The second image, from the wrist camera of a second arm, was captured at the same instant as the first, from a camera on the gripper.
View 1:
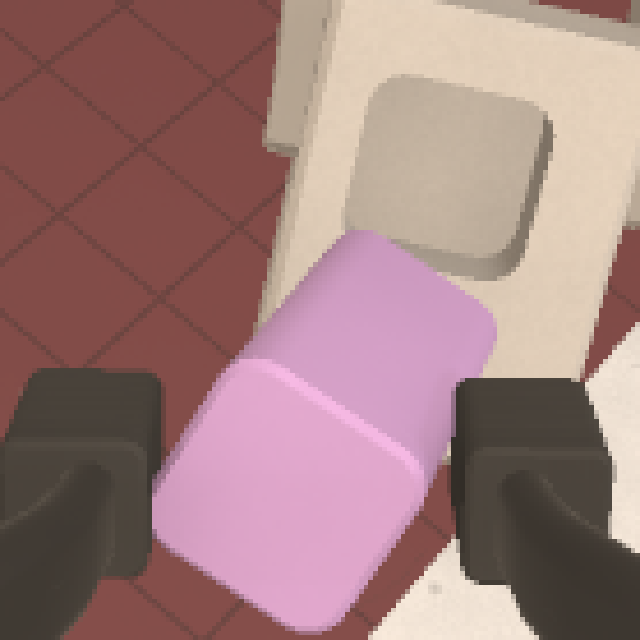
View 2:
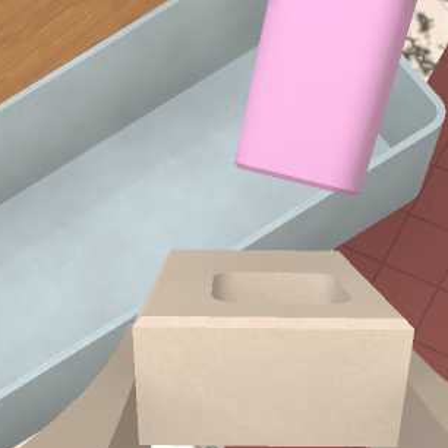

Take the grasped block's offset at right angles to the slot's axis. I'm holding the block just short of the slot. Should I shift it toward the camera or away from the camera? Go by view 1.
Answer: I should shift it toward the camera.

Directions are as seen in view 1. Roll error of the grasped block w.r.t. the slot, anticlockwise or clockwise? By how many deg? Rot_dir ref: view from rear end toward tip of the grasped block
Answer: 19° clockwise

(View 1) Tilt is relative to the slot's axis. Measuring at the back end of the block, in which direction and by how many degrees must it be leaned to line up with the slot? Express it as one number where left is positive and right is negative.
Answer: -11°

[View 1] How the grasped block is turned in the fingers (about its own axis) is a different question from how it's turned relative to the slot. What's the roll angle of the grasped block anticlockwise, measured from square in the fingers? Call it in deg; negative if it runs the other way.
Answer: -31

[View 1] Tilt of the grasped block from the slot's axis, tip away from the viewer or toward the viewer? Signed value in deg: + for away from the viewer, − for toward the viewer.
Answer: 3

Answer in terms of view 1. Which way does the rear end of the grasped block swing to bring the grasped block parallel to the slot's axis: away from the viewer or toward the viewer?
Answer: Away
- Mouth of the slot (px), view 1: [447, 180]
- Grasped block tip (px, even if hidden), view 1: [381, 342]
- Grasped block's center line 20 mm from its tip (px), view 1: [338, 411]
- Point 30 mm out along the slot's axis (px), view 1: [468, 267]
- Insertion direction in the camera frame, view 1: [-0.03, -0.37, 0.93]
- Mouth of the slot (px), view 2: [277, 286]
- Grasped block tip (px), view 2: [299, 182]
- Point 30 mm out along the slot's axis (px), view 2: [290, 27]
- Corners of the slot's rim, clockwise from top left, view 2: [213, 271], [332, 273], [356, 304], [211, 303]
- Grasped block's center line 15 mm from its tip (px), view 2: [327, 68]
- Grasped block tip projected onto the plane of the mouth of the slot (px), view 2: [294, 266]
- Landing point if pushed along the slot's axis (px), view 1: [378, 302]

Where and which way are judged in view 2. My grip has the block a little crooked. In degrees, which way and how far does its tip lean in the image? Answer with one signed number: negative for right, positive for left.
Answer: 12°

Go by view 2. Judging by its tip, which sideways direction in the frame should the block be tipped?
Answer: Right
